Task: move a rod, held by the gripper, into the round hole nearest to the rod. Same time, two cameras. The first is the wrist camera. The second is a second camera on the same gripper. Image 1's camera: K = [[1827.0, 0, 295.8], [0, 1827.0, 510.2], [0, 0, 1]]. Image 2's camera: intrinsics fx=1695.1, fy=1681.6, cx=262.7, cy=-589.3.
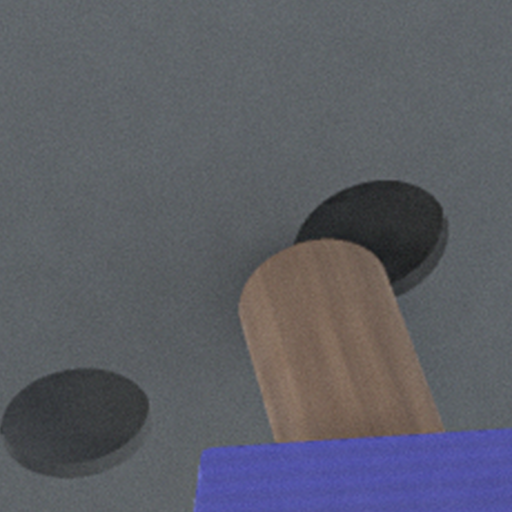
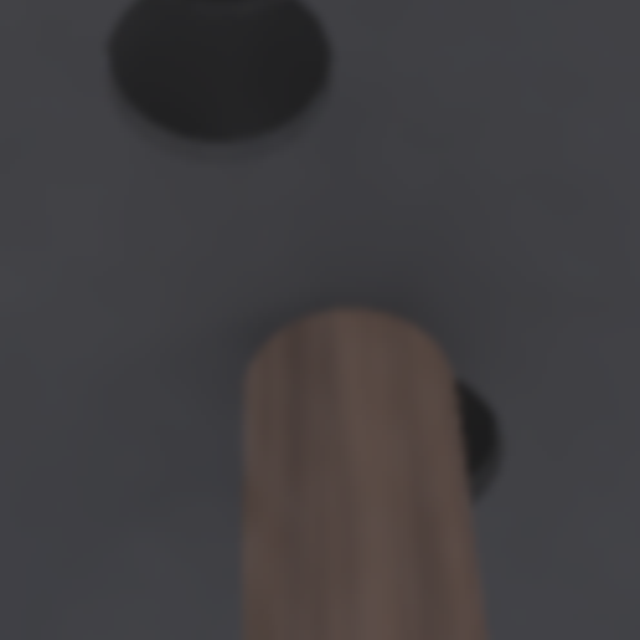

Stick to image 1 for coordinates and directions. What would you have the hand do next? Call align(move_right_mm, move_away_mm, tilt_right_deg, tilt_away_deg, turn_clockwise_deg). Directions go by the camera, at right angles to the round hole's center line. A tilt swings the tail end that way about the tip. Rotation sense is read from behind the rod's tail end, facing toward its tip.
align(6.2, -2.6, 0, 0, 0)
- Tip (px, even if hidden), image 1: x=311, y=291
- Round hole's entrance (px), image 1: x=370, y=245
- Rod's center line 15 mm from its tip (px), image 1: x=350, y=410
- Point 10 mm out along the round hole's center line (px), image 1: x=399, y=322
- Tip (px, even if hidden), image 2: x=348, y=379
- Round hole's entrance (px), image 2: x=396, y=449
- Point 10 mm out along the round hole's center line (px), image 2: x=409, y=595
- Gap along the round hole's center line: 0 mm
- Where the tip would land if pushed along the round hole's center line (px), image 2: x=348, y=377
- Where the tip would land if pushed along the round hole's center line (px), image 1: x=310, y=290
